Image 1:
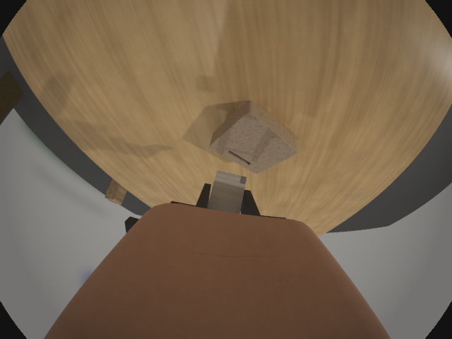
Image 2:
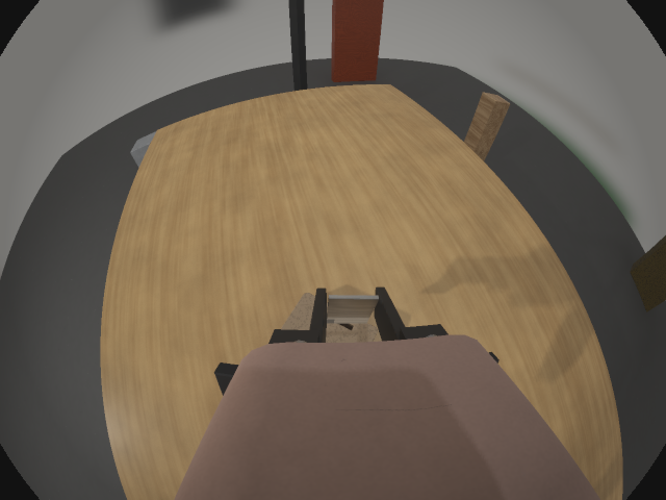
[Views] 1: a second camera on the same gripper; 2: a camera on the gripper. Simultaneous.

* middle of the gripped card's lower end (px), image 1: [231, 174]
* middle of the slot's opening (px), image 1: [239, 158]
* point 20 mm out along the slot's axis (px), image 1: [236, 177]
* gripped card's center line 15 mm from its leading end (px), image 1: [227, 191]
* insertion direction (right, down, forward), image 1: [0.15, -0.83, 0.54]
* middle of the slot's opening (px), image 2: [336, 319]
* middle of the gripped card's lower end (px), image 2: [346, 322]
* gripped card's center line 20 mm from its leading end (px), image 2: [351, 307]
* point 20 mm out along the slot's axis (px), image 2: [337, 310]
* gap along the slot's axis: 22.5 mm
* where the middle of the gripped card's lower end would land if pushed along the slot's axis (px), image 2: [344, 330]
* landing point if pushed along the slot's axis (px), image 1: [235, 152]

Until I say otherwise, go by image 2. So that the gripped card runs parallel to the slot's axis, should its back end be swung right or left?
left

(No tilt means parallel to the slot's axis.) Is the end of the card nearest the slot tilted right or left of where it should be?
left

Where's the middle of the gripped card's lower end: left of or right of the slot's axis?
right

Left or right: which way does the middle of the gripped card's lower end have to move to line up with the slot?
left

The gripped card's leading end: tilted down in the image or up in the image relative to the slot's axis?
down

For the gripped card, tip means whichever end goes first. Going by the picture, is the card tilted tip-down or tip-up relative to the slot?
tip-down

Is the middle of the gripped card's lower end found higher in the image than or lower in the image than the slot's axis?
lower

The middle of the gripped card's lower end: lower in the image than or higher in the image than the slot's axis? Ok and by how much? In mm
7.9 mm lower

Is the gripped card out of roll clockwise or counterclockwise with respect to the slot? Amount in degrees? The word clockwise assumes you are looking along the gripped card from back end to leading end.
29° counterclockwise

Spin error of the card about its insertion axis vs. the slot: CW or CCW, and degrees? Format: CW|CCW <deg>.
CCW 29

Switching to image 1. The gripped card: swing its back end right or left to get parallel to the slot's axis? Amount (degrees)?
4° right
